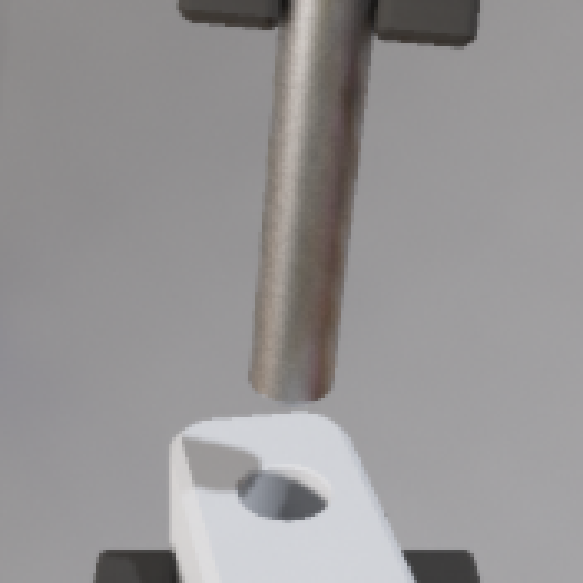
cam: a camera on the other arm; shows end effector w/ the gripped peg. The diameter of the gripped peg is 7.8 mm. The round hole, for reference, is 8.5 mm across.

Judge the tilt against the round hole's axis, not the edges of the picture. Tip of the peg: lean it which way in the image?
Right
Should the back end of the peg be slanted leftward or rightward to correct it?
It should be slanted leftward.
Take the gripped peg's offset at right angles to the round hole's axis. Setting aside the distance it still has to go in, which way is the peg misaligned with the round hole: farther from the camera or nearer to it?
Farther
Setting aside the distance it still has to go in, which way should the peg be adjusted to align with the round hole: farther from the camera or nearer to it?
Nearer
